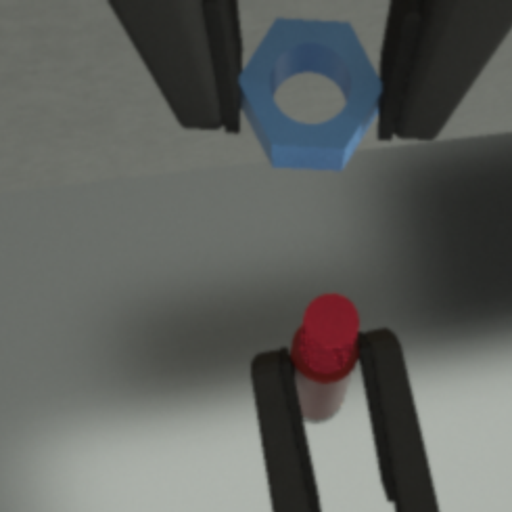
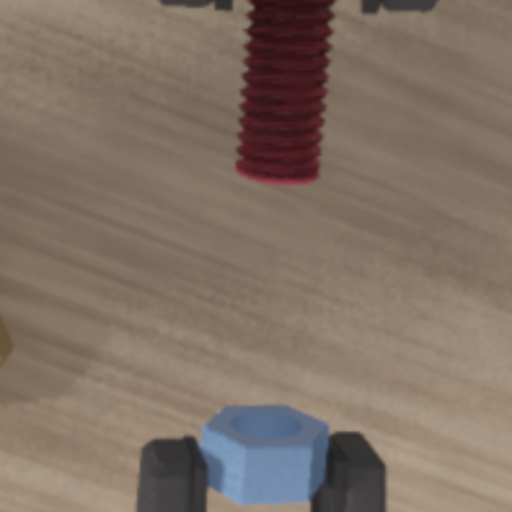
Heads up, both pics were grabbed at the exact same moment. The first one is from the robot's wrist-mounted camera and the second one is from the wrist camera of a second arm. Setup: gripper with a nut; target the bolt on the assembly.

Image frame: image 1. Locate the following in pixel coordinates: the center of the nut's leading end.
[309, 110]
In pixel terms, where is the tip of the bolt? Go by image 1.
[331, 320]
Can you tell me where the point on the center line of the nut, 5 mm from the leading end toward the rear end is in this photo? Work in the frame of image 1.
[310, 94]
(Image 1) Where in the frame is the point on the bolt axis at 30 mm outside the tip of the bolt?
[343, 265]
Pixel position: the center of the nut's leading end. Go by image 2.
[266, 424]
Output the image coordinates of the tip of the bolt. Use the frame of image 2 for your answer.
[277, 174]
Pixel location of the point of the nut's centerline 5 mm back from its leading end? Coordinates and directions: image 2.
[264, 457]
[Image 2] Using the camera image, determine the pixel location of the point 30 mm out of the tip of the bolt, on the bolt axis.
[256, 415]
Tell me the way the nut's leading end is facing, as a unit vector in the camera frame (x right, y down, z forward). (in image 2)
[0.08, -0.92, -0.38]
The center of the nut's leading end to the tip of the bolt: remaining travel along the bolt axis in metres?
0.0399 m
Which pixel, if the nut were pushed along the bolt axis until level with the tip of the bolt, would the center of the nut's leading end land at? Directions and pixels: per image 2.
[292, 139]
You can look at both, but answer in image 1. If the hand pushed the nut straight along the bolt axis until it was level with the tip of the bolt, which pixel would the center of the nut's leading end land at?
[301, 217]
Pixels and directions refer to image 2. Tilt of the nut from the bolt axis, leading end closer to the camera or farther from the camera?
farther
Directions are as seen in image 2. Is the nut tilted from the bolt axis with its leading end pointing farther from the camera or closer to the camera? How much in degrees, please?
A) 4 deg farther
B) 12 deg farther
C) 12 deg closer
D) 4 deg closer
A
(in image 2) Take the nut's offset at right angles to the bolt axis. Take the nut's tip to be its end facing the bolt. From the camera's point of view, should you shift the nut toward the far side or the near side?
The near side
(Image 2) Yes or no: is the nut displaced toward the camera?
No
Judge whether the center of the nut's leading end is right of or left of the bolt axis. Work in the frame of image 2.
right
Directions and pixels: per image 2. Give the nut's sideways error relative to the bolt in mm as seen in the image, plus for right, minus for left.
+1.4 mm
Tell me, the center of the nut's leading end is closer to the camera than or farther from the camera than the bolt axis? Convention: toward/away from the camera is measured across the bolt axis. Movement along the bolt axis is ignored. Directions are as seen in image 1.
farther
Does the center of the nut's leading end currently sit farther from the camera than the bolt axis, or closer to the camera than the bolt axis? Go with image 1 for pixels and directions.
farther
